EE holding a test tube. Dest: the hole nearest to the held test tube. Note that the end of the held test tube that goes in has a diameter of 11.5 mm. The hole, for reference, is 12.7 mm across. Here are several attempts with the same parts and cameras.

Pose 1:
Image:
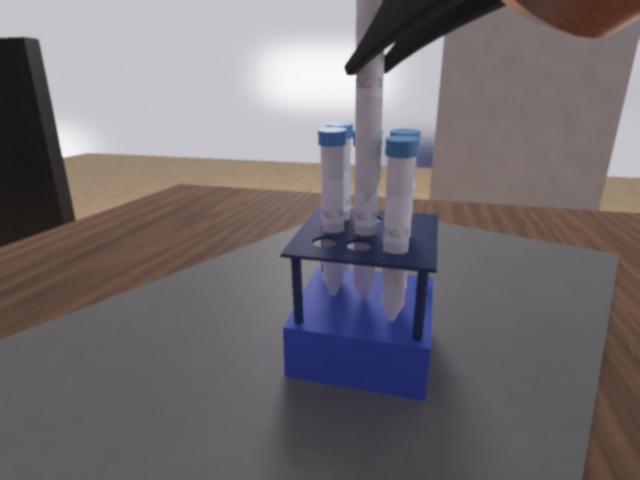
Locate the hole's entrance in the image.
x=359, y=244
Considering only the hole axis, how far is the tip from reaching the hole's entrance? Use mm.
22 mm

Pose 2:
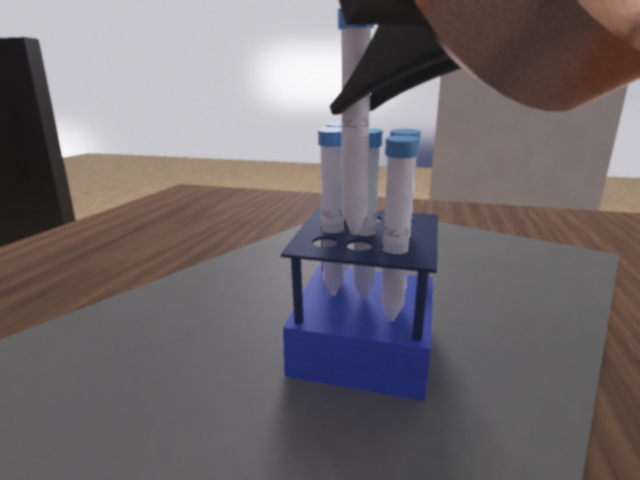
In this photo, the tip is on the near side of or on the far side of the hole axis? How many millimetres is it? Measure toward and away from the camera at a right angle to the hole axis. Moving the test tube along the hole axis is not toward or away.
Near side, 4 mm
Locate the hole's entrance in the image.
x=359, y=244
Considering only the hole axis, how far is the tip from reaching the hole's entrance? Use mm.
8 mm

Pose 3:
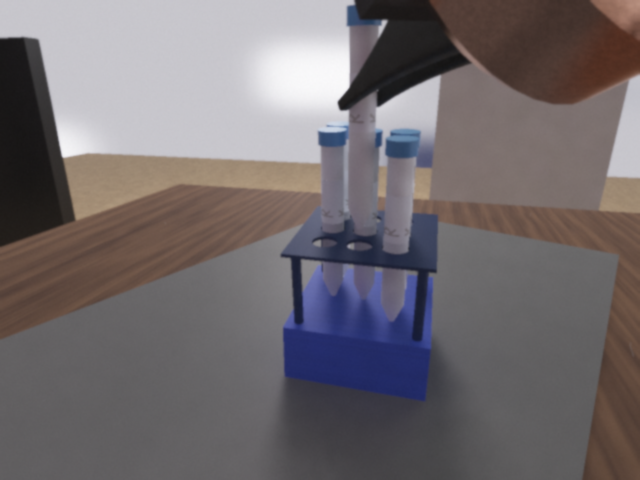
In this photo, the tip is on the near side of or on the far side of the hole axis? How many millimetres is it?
0 mm
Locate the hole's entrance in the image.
x=359, y=244
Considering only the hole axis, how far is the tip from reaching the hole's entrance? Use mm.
9 mm
